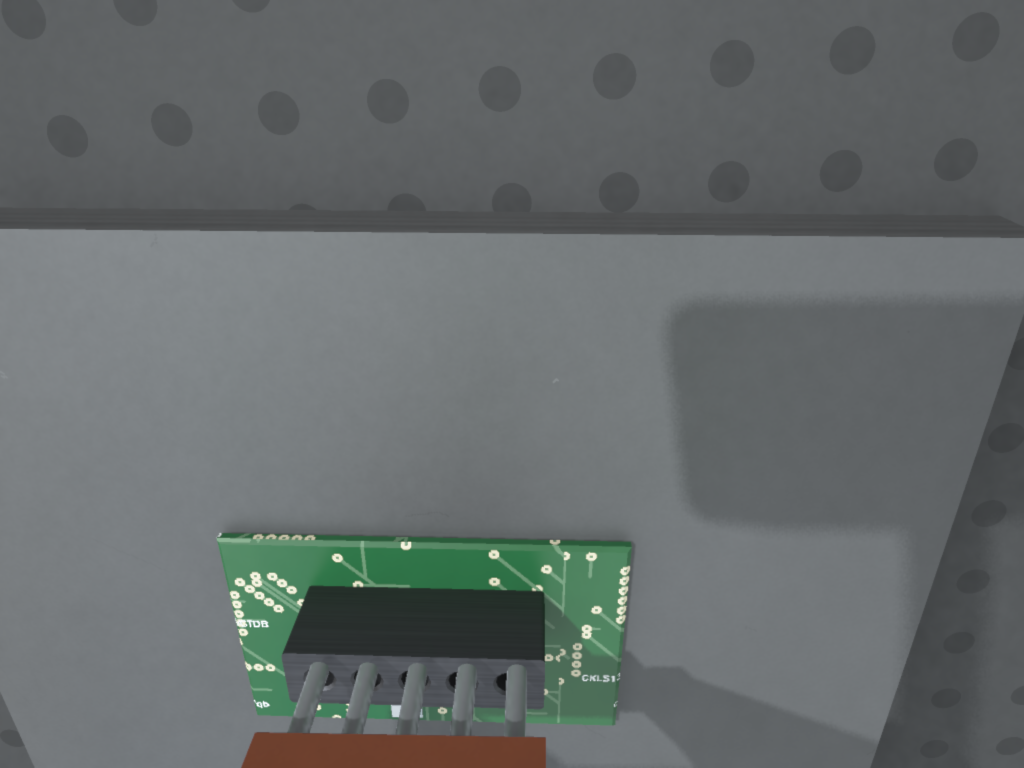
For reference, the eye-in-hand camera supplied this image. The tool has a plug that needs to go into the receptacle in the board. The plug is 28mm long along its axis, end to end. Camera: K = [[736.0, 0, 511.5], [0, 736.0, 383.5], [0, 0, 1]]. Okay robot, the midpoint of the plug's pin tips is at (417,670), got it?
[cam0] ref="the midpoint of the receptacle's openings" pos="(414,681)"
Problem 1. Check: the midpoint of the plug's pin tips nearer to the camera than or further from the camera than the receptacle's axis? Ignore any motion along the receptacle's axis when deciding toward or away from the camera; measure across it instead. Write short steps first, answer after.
Leading end at (417,670), receptacle at (414,681)
Gap along the axis ≈ 2.5 mm
Pushed straight in, it lands at (420,658)
Its miss has a component of 24.4 px nearer to the camera
Scale that way ≈ 4.26 px/mm
Offset = 24.4 / 4.26 = 5.7 mm
So: Nearer
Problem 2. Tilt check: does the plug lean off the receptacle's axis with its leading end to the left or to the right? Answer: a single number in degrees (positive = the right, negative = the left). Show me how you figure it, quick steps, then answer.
Leading end at (417,670)
10 mm back along its center line: (408,723)
If it were straight, that would be at (408,723)
The difference has a component of 0.0 px to the left
At about 6.72 px/mm, that's 0.0 / 6.72 = 0.0 mm
Its back end leans asin(0.0 / 10) = 0° that way
So: 0
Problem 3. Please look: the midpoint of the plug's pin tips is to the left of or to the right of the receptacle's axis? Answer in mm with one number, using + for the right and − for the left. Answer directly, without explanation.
+0.2
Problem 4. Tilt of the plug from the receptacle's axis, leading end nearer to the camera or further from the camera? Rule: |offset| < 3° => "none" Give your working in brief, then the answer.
Leading end at (417,670)
10 mm back along its center line: (408,723)
If it were straight, that would be at (408,723)
The difference has a component of 0.1 px nearer to the camera
At about 4.52 px/mm, that's 0.1 / 4.52 = 0.0 mm
Its back end leans asin(0.0 / 10) = 0° that way
So: none
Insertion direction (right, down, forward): [0.03, -0.45, 0.89]
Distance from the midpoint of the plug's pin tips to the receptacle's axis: 5.7 mm
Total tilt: 0°
